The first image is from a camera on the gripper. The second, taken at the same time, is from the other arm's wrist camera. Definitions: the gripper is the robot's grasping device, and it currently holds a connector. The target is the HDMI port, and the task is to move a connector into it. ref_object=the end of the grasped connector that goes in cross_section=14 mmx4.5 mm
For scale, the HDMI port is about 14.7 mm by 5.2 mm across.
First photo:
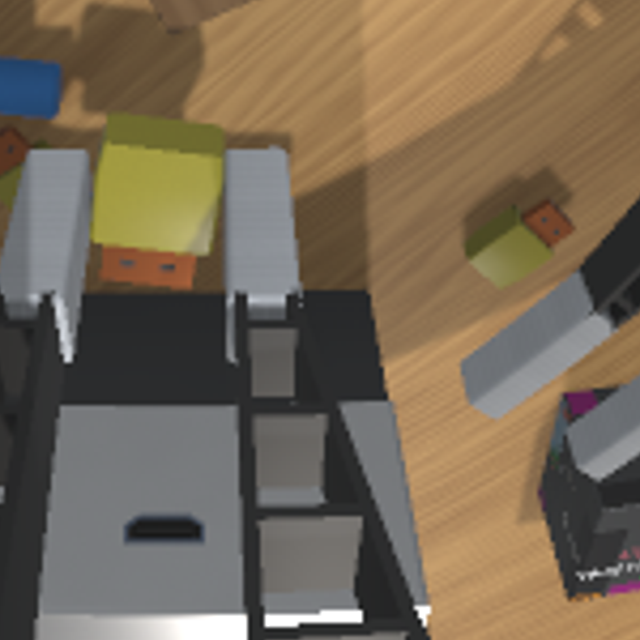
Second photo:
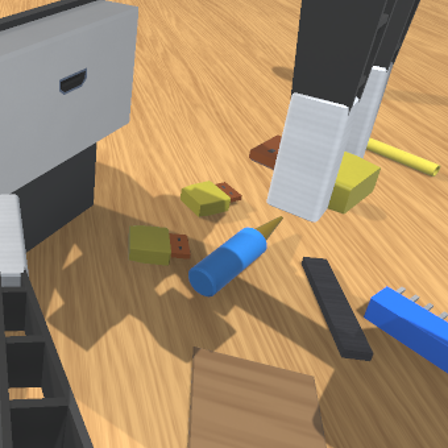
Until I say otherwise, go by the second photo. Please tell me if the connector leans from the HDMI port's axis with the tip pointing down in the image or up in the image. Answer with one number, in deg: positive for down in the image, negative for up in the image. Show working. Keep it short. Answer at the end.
Tip at (262, 148)
20 mm back along its center line: (332, 177)
If it were straight, that would be at (337, 173)
The difference has a component of 5.4 px down in the image
At about 3.76 px/mm, that's 5.4 / 3.76 = 1.4 mm
Its back end leans asin(1.4 / 20) = 4° that way, so its tip points up in the image
Final answer: -4
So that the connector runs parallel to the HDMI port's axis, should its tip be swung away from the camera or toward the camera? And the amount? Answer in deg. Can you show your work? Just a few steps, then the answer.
Tip at (262, 148)
20 mm back along its center line: (332, 177)
If it were straight, that would be at (337, 173)
The difference has a component of 1.7 px toward the camera
At about 0.64 px/mm, that's 1.7 / 0.64 = 2.7 mm
Its back end leans asin(2.7 / 20) = 8° that way, so its tip points away from the camera
Final answer: 8 deg toward
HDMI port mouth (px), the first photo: (164, 529)
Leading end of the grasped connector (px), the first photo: (146, 275)
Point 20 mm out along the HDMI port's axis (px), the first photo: (158, 473)
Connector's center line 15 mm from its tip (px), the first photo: (155, 202)
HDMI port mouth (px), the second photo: (73, 82)
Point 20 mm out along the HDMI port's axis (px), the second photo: (116, 96)
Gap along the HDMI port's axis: 72.6 mm
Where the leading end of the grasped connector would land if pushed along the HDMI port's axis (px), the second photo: (70, 83)
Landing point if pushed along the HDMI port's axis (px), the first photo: (171, 528)
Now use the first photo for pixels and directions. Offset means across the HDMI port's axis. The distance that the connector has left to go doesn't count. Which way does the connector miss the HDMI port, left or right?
right
